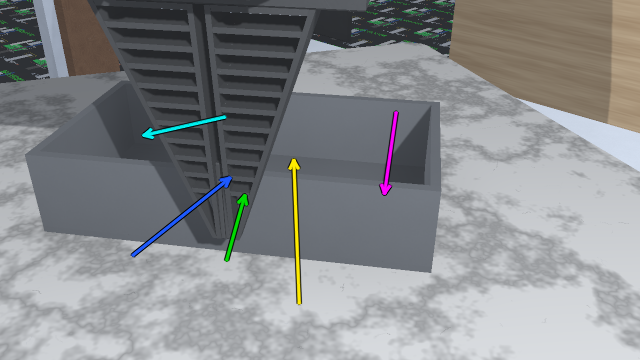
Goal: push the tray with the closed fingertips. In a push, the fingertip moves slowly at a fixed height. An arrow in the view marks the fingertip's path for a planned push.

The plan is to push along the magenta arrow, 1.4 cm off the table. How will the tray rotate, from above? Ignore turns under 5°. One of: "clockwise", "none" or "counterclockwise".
clockwise
